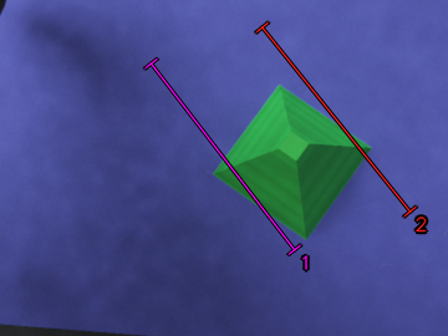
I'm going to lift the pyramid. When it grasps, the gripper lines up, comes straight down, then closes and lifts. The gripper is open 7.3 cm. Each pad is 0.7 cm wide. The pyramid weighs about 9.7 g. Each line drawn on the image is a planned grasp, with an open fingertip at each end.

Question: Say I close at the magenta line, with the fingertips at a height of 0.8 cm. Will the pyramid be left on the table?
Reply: Yes
